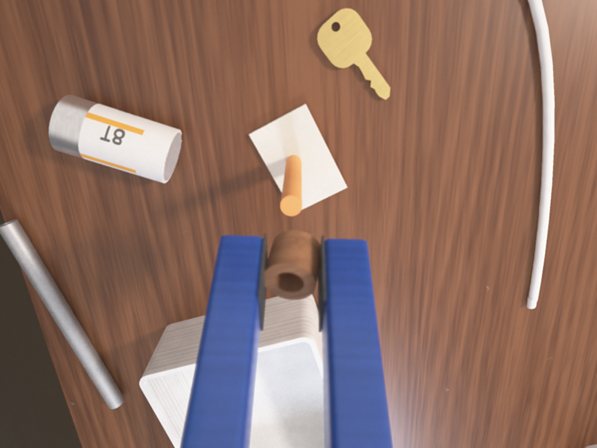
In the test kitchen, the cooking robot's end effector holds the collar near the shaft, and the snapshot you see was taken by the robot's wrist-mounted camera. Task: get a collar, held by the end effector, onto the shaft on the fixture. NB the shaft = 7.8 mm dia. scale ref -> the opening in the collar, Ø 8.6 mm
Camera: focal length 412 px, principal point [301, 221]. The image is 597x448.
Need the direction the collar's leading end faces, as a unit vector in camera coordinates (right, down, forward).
[0.15, -0.65, 0.75]
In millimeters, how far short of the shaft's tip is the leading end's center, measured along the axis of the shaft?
21.3 mm
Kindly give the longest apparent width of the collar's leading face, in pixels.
49 px
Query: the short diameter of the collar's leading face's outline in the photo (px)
35 px
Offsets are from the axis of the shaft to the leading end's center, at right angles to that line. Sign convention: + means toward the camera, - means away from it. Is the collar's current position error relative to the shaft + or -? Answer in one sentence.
The error is -.
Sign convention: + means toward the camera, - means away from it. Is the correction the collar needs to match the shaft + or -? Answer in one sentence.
The correction is +.
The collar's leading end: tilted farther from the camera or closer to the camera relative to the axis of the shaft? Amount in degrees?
Closer, 19°
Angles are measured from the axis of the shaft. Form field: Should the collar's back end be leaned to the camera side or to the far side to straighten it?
The back end should be leaned 19° to the camera side.
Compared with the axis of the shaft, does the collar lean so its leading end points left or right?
Right
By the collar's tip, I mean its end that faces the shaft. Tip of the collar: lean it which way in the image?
Left
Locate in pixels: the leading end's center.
[297, 247]
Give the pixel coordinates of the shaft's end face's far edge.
[290, 216]
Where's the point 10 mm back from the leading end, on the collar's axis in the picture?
[291, 271]
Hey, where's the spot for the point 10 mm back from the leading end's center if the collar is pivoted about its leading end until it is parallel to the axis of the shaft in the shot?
[296, 262]
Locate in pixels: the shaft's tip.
[291, 205]
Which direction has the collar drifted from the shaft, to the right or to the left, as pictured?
It has drifted to the right.
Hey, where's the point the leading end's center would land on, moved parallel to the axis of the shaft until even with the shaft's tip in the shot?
[297, 222]
